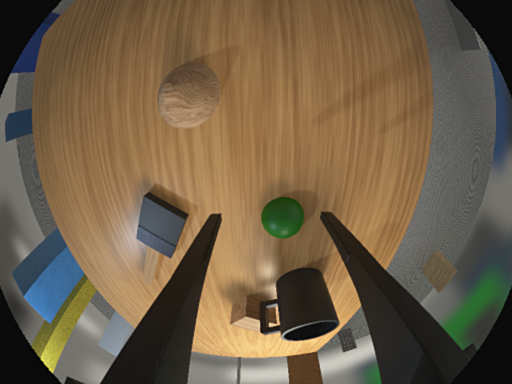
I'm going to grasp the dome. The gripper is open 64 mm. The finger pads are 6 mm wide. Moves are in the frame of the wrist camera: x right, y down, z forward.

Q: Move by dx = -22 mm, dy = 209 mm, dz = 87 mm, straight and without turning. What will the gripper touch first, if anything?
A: The mug

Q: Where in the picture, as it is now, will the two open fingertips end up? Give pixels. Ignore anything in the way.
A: [227, 337] and [269, 338]
